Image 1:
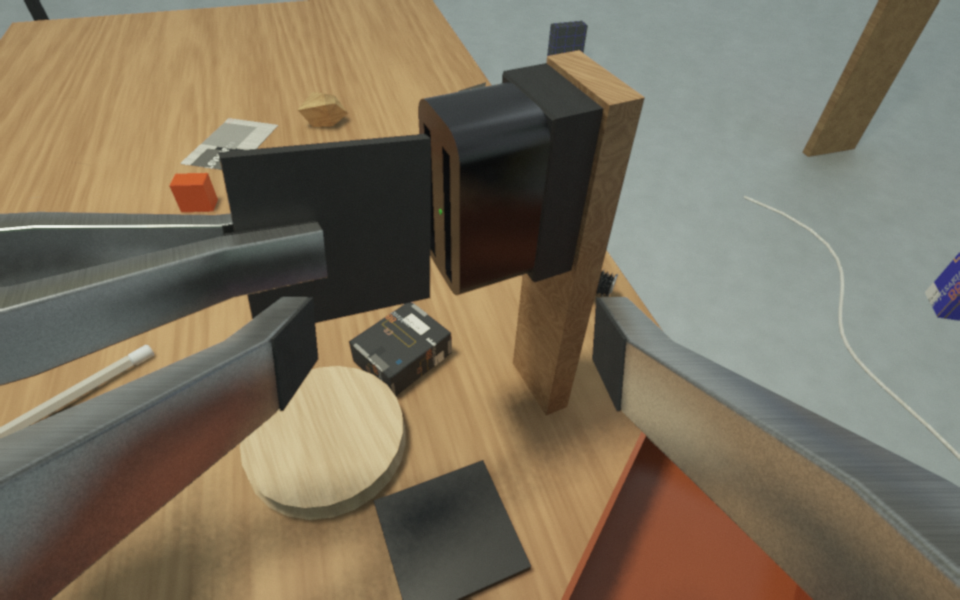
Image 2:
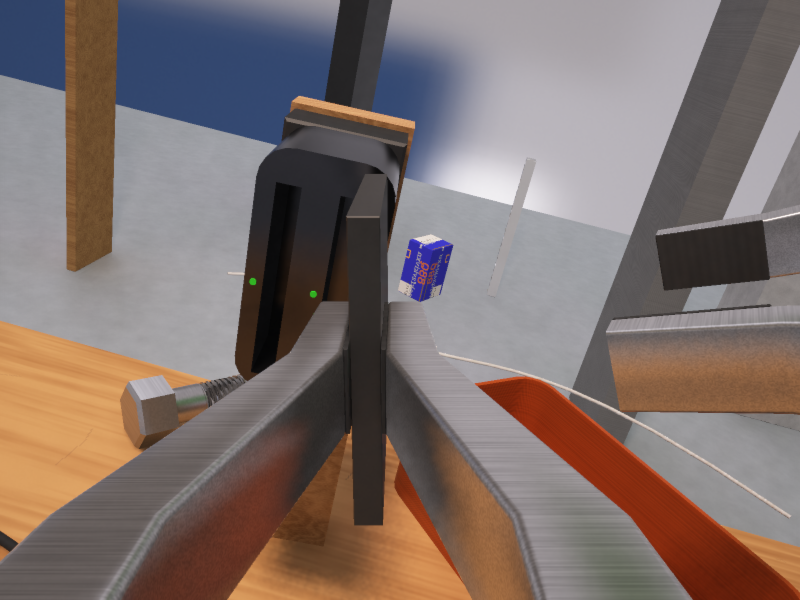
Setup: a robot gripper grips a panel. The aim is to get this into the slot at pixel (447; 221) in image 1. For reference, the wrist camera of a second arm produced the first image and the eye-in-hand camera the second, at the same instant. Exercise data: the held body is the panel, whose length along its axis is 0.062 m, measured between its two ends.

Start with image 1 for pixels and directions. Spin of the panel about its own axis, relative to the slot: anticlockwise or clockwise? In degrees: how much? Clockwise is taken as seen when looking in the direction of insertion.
12° anticlockwise
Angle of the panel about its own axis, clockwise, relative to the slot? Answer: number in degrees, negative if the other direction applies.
-12
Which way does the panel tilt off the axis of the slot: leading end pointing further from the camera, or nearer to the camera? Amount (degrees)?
5° further
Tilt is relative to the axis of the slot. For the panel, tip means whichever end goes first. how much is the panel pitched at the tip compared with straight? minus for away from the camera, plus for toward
-5°
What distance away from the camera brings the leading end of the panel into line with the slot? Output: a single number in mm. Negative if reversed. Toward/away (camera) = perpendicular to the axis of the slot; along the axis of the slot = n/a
+16
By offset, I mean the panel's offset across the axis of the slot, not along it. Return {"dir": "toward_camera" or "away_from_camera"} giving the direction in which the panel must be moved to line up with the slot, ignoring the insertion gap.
{"dir": "away_from_camera"}
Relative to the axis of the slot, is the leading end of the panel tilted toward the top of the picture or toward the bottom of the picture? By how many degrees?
6° down
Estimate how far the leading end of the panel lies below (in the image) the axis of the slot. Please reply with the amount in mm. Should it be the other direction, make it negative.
-2
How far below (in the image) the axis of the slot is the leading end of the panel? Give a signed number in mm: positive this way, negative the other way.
-2
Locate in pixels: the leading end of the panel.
x=427, y=221
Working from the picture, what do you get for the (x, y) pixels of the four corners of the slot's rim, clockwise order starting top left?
x=442, y=145, x=450, y=155, x=451, y=284, x=445, y=273
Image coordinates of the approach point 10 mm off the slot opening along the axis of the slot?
x=423, y=227
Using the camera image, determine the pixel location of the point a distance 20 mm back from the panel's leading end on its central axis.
x=372, y=230
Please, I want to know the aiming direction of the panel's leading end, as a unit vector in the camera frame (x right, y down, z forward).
[0.89, -0.20, 0.41]
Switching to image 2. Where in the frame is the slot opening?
x=334, y=298
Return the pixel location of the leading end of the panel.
x=377, y=286
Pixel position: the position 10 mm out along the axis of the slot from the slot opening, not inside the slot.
x=330, y=312
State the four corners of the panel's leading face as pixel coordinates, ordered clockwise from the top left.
x=365, y=173, x=387, y=173, x=388, y=387, x=368, y=387
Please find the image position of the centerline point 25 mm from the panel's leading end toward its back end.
x=373, y=316
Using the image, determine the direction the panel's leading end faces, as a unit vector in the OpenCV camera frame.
[0.00, -0.30, 0.95]
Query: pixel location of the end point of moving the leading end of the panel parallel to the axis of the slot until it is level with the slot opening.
x=380, y=269
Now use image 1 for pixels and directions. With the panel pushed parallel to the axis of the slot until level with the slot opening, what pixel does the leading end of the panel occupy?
x=459, y=213
